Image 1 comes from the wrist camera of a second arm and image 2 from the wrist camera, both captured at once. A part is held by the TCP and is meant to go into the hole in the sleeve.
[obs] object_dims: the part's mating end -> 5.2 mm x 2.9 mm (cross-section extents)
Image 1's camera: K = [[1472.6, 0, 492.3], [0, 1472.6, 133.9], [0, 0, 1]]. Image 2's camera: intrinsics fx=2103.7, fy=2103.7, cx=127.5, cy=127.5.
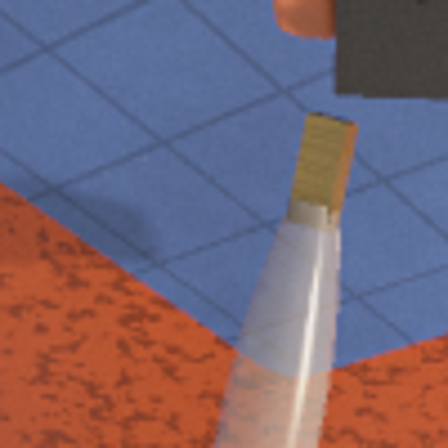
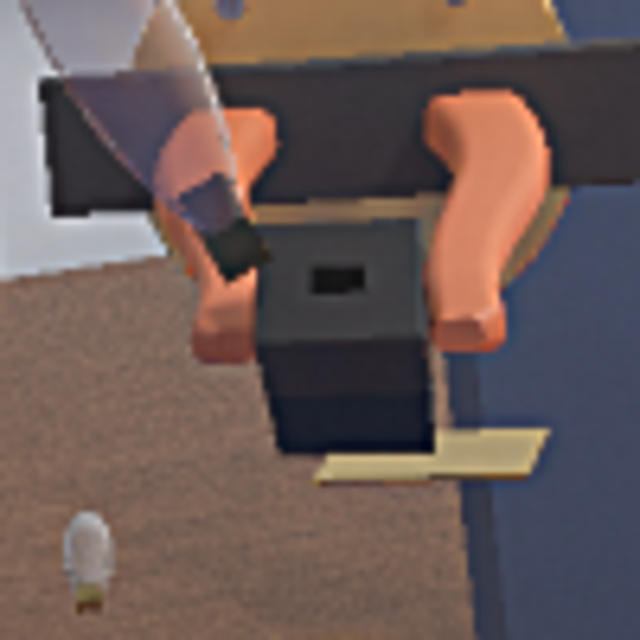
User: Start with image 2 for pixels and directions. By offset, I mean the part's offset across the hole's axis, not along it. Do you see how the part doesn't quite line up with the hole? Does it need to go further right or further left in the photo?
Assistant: It needs to go further right.

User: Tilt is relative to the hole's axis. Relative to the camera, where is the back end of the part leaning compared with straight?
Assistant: Away from the camera

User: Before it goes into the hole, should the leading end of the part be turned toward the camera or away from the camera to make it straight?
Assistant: away

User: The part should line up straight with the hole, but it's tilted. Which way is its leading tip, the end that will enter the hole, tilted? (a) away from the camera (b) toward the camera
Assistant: b

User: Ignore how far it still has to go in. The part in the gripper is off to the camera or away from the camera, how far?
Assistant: Away from the camera, 1.9 mm.

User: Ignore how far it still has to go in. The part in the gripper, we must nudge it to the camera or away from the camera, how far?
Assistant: To the camera, 1.9 mm.

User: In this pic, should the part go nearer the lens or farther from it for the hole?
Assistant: Nearer

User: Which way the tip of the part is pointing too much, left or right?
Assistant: It points too much to the right.

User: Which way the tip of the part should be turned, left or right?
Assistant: It should be turned to the left.

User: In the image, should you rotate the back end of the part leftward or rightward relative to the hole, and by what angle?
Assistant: Rightward, 10°
